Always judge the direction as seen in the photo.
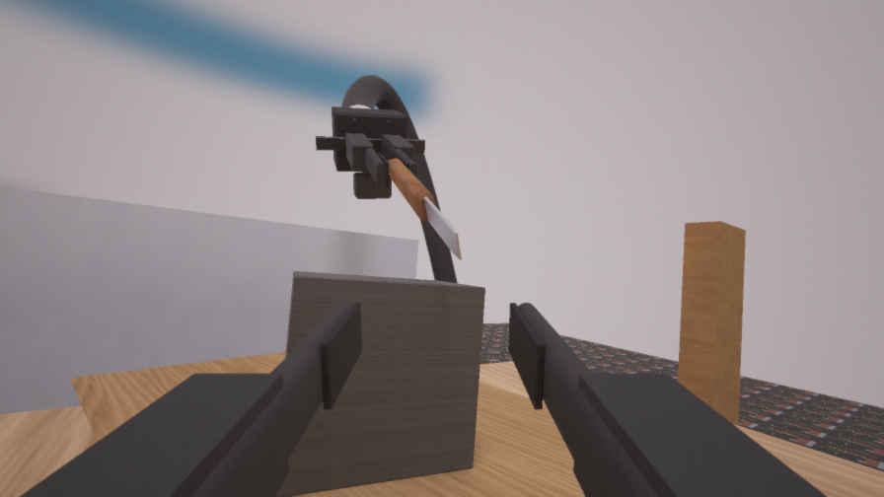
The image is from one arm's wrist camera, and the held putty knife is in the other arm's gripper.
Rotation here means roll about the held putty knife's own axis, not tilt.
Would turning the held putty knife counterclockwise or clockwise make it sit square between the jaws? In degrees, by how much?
15° clockwise
